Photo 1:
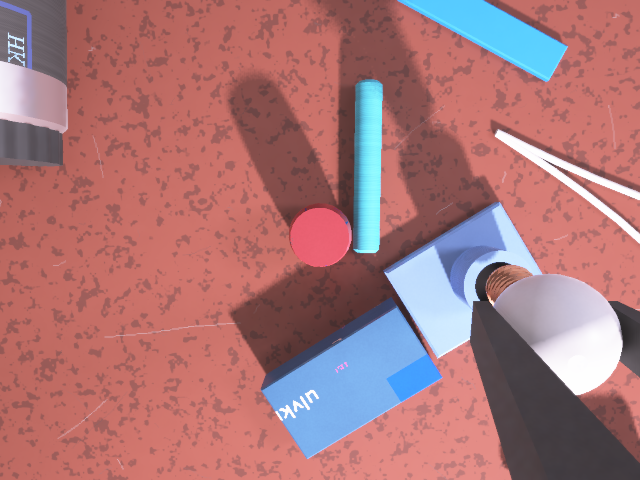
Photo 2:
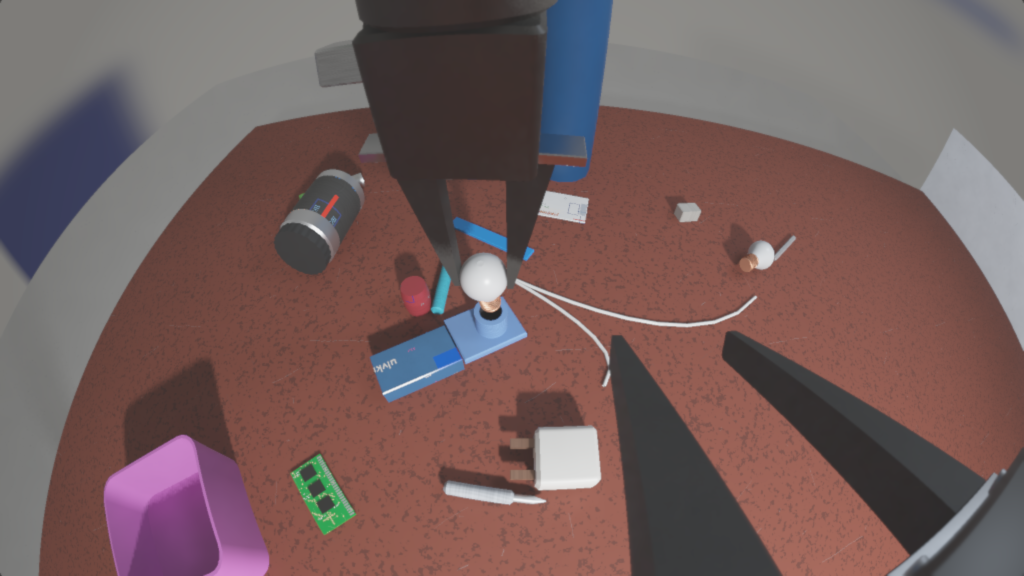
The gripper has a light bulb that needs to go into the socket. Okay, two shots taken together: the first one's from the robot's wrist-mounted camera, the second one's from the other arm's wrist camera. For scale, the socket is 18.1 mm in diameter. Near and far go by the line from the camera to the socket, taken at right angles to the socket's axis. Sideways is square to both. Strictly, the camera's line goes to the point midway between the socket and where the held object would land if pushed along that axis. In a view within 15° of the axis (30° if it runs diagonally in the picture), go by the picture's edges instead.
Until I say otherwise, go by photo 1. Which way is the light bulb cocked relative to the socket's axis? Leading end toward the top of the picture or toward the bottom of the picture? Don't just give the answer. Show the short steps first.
Leading end at (509, 286)
50 mm back along its center line: (572, 357)
If it were straight, that would be at (591, 325)
The difference has a component of 37.5 px toward the bottom of the picture
At about 4.12 px/mm, that's 37.5 / 4.12 = 9.1 mm
Its back end leans asin(9.1 / 50) = 10° that way, so its leading end points toward the top of the picture
So: Up

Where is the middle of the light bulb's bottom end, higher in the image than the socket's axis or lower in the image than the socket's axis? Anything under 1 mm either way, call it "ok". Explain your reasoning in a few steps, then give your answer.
Leading end at (509, 286), socket at (499, 285)
Gap along the axis ≈ 9.2 mm
Pushed straight in, it lands at (499, 281)
Its miss has a component of 3.6 px toward the top of the picture
Scale that way ≈ 2.71 px/mm
Offset = 3.6 / 2.71 = 1.3 mm
So: Higher

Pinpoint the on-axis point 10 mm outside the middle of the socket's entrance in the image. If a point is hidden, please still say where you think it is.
(510, 291)

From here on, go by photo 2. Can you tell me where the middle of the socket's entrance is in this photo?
(490, 311)

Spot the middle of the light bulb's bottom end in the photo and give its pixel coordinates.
(490, 302)

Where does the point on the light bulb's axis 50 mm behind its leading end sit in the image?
(481, 266)

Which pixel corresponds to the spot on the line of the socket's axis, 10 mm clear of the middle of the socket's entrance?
(490, 303)

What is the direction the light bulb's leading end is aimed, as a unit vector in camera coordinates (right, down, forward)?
[0.07, 0.50, 0.86]

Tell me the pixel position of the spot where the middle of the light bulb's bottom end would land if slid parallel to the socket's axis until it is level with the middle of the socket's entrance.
(490, 309)

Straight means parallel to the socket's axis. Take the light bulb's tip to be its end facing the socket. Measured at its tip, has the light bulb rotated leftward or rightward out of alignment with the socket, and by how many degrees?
Rightward, 6°

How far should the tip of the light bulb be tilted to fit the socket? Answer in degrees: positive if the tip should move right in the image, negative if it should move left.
-6°
